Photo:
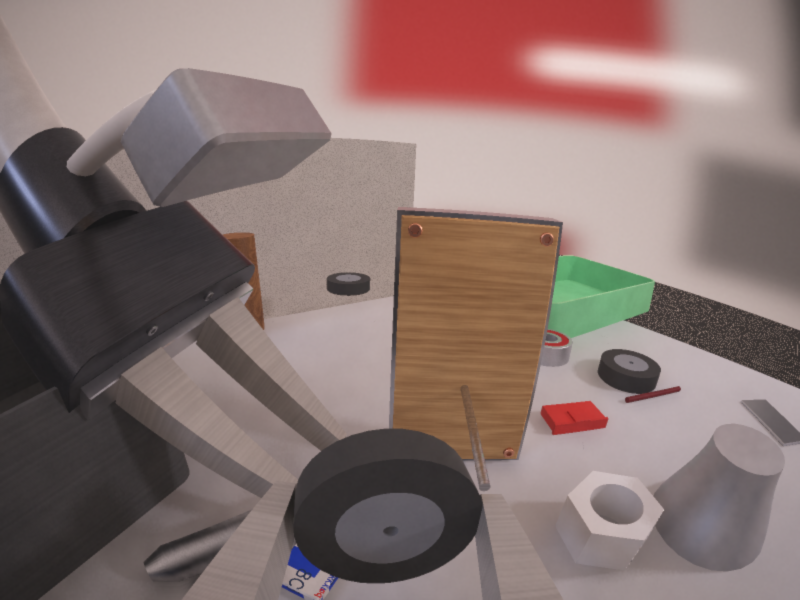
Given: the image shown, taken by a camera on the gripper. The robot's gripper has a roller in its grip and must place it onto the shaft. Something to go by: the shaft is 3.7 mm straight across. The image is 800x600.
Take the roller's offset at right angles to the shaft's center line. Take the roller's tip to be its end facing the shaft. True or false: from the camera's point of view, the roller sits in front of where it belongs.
True

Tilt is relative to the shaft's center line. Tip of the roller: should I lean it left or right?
Right.

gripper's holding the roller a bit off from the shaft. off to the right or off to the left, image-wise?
to the left
